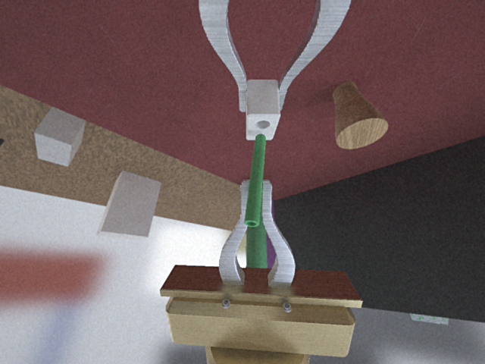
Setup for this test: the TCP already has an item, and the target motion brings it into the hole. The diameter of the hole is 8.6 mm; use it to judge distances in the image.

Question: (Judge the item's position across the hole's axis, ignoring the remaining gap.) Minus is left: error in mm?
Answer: -1.5 mm

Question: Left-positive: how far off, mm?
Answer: 1.5 mm

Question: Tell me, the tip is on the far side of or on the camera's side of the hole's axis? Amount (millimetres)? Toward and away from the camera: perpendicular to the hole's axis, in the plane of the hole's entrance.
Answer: far side, 7.5 mm

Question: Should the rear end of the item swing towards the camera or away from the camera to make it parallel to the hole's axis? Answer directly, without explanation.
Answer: away

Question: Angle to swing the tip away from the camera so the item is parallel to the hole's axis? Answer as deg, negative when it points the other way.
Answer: -23
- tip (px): [260, 138]
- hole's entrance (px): [262, 125]
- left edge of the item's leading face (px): [255, 138]
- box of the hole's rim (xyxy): [255, 121, 270, 129]
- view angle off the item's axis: 39°
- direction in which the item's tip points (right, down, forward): [0.13, -0.79, 0.59]
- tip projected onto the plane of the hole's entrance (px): [260, 131]
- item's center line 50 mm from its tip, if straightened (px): [262, 219]
